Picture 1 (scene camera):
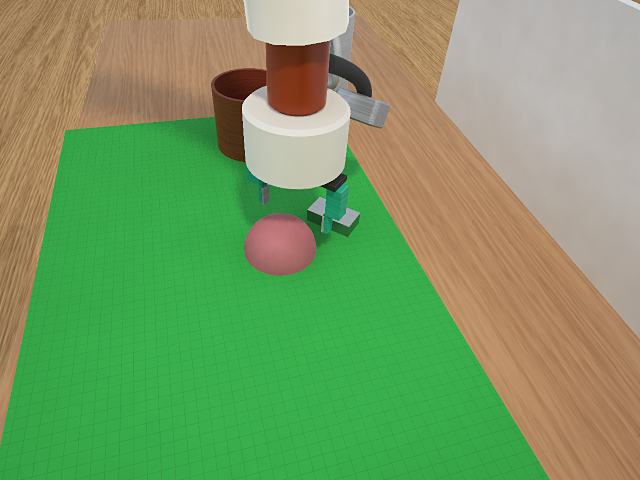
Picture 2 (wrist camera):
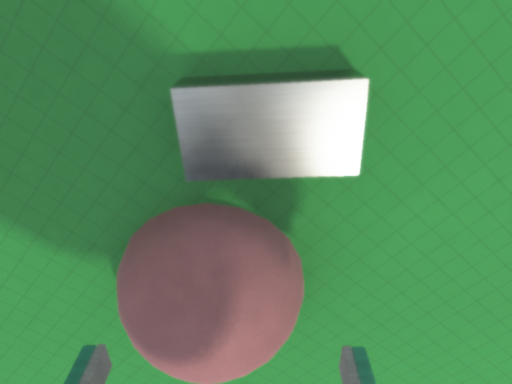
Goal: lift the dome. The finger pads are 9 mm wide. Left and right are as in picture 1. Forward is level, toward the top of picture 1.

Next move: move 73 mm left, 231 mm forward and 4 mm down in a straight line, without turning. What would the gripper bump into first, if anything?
The mug
